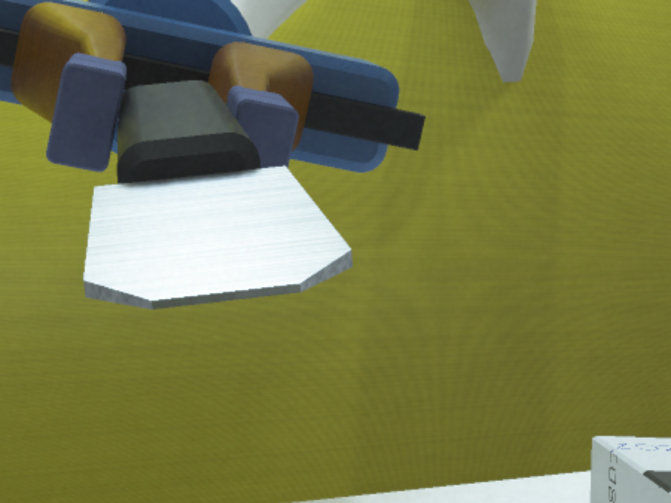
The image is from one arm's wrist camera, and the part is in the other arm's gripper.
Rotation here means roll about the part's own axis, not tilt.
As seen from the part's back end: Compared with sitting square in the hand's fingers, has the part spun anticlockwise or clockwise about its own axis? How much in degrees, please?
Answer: Clockwise, 17.5 degrees

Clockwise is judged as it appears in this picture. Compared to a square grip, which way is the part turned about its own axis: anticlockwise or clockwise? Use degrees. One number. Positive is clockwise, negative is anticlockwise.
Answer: -17.5

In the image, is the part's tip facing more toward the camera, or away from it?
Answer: Toward
